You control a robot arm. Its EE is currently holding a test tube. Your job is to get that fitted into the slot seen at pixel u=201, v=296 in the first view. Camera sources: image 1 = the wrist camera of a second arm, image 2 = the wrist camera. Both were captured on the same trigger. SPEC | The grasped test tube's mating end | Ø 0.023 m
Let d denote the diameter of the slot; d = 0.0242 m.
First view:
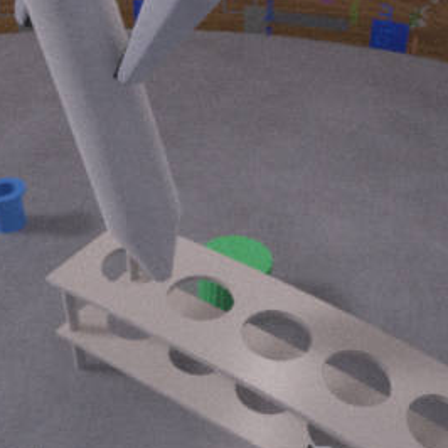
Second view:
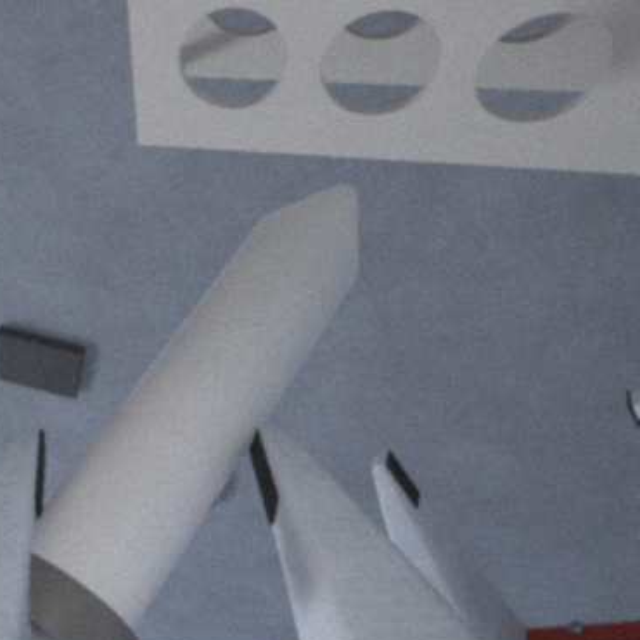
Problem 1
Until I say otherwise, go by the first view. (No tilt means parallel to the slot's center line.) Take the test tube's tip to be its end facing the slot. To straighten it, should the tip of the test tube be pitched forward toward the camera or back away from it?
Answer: The tip should be pitched back away from the camera.
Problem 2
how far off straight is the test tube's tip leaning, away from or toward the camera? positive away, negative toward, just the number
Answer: -14°
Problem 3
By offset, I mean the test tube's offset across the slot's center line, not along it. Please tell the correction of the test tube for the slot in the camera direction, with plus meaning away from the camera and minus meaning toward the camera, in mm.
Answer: +13 mm
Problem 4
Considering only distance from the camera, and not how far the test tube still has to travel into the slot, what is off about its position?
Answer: It is too close to the camera
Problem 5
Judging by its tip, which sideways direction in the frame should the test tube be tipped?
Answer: Left
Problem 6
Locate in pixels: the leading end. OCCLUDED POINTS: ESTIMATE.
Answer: [162, 277]
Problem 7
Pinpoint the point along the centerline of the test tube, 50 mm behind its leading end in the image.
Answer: [115, 129]
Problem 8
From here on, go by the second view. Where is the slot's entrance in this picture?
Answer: [379, 66]
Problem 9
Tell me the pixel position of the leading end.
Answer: [345, 195]
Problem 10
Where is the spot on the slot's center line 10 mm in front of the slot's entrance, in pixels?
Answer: [377, 95]
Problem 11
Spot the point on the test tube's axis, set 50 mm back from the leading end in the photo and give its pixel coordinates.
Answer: [238, 349]
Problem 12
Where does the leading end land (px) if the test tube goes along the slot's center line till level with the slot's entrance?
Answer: [350, 136]
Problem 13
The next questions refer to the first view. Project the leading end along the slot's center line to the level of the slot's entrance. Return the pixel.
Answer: [164, 321]
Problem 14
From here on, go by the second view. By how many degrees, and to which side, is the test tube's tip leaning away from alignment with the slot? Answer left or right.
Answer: 19 degrees, right
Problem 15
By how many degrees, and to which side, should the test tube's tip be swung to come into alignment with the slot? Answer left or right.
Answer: 19 degrees, left
